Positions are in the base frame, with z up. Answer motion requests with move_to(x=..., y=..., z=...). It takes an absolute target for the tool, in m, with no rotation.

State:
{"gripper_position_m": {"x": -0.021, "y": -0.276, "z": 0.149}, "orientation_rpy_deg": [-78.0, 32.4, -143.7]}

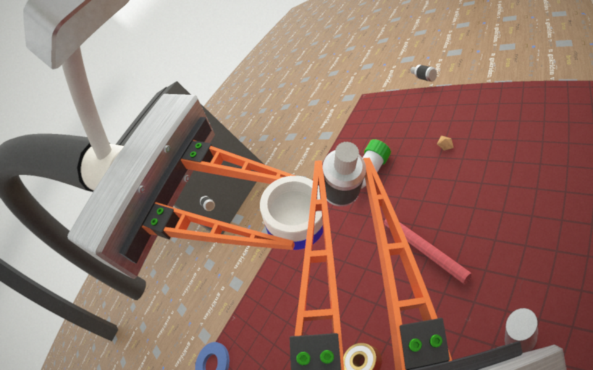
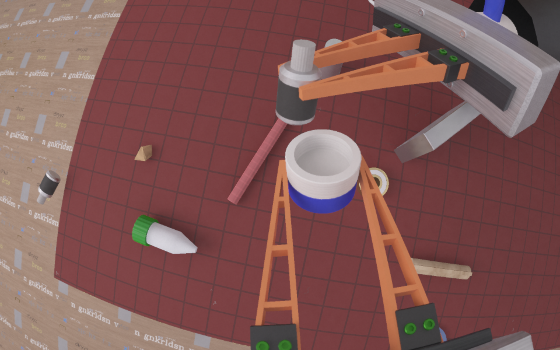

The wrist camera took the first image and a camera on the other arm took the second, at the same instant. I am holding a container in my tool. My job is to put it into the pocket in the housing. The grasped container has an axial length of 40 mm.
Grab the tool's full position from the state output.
{"x": -0.021, "y": -0.276, "z": 0.149}

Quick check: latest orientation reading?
[-78.0, 32.4, -143.7]
